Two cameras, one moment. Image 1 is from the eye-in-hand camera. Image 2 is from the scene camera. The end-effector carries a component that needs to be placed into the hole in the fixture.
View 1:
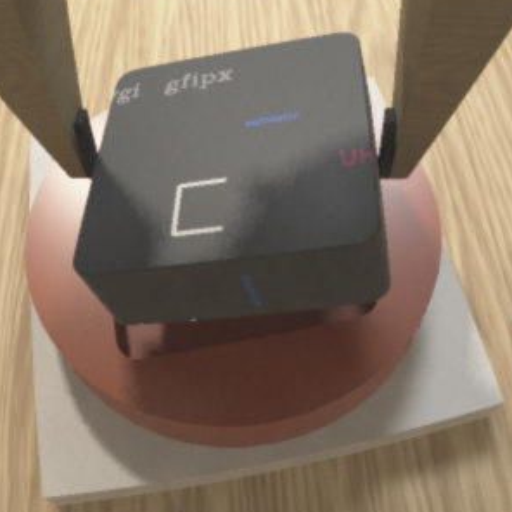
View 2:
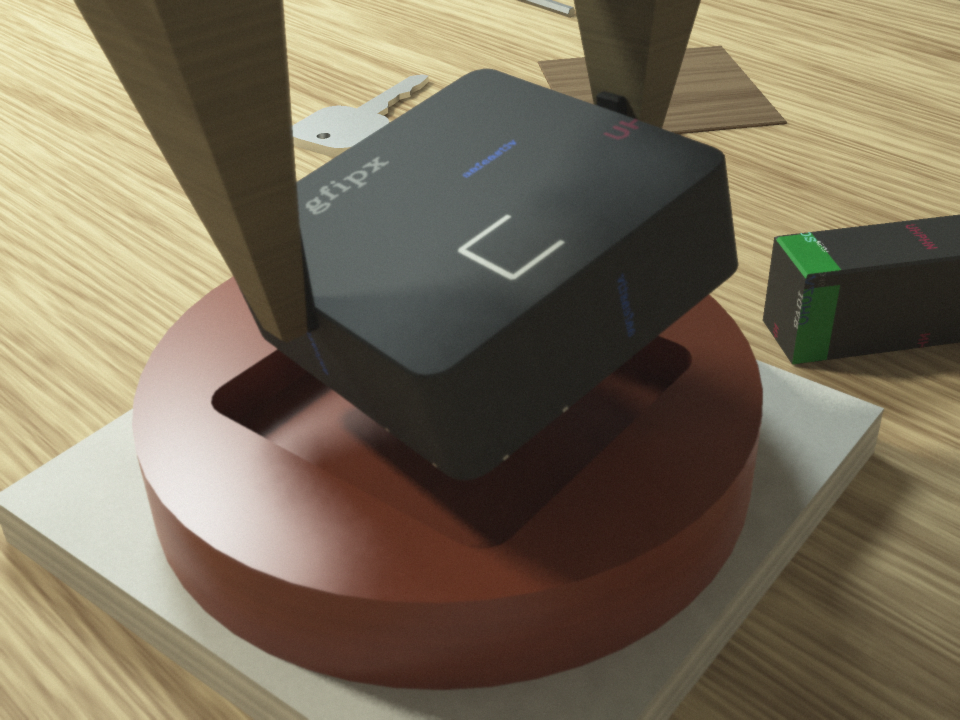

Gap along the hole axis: 14 mm
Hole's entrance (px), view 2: [455, 377]
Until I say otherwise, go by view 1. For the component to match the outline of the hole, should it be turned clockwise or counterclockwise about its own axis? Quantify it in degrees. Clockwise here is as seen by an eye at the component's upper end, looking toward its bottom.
13° counterclockwise
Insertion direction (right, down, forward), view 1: [0.00, 0.62, 0.79]
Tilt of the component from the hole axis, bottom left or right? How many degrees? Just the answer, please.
12° right
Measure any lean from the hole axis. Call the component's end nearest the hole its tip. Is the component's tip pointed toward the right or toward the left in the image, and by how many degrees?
Toward the right, 12°
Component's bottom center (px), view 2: [490, 298]
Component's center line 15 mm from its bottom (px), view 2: [467, 225]
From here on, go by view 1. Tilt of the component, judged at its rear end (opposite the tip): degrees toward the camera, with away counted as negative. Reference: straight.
-5°
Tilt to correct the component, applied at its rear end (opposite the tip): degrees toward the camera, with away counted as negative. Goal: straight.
5°
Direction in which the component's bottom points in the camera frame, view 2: [0.24, 0.73, 0.64]
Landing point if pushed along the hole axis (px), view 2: [491, 369]
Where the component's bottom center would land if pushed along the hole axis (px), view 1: [252, 235]
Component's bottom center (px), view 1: [250, 201]
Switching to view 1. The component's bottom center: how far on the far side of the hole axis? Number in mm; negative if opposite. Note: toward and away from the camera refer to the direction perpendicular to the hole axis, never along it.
-3
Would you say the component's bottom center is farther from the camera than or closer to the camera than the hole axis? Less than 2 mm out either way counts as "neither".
Closer
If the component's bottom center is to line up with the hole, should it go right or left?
Left
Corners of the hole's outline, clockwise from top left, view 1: [99, 153], [317, 115], [383, 311], [118, 362]
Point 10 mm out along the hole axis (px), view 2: [453, 328]
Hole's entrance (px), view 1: [228, 226]
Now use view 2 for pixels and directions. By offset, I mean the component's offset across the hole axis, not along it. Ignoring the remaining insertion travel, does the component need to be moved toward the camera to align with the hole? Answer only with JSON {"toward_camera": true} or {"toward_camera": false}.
{"toward_camera": true}
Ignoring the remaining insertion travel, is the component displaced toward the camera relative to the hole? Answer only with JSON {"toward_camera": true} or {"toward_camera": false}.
{"toward_camera": false}
